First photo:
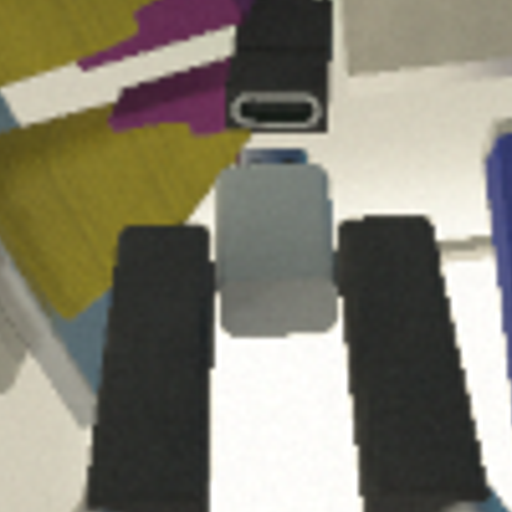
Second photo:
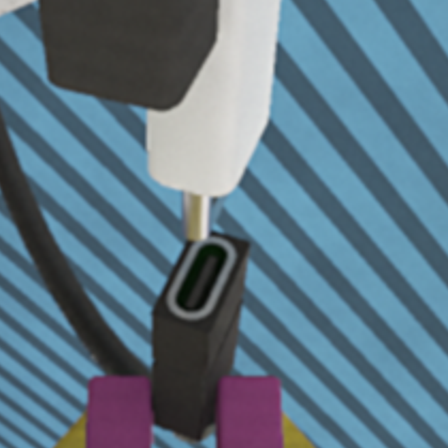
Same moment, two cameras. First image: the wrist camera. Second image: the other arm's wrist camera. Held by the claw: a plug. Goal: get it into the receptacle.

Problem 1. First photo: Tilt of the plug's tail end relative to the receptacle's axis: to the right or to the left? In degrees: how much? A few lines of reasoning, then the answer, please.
Leading end at (271, 156)
20 mm back along its center line: (275, 263)
If it were straight, that would be at (258, 270)
The difference has a component of 16.5 px to the right
At about 10.1 px/mm, that's 16.5 / 10.1 = 1.6 mm
Its tail end leans asin(1.6 / 20) = 5° that way, so its leading end points to the left
Final answer: Right, 5°
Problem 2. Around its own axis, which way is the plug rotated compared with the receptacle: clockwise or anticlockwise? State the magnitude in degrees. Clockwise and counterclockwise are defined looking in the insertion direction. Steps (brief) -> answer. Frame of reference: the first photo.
Across its leading end, its midline runs from (234, 158) to (308, 155)
Matched to the receptacle, that would run from (234, 157) to (308, 156)
So it's rolled about 1° anticlockwise
Final answer: Anticlockwise, 1°
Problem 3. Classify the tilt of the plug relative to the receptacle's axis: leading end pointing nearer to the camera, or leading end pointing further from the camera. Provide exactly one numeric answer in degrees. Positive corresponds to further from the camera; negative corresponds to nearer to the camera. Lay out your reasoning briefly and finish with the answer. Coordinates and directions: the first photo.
If it were straight, the plug would be seen about 35° from end-on
It's seen about 32° from end-on
Its tail end leans 35 - 32 = 3° nearer to the camera, so its leading end points further from the camera
Final answer: +3
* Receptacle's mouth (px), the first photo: (276, 110)
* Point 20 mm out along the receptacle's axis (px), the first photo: (264, 213)
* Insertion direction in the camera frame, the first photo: [0.12, -0.62, 0.78]
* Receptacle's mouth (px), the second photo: (201, 277)
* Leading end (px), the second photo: (206, 210)
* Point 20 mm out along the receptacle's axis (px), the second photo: (212, 122)
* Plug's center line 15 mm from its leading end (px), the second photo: (212, 63)
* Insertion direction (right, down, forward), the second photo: [0.01, 0.51, 0.86]
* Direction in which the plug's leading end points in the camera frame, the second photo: [0.02, 0.59, 0.81]
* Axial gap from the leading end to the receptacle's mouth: 9.6 mm
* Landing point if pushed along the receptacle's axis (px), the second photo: (202, 276)
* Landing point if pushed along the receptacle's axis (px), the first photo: (276, 110)
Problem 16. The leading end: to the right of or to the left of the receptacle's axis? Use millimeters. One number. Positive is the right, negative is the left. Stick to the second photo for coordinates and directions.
0.0
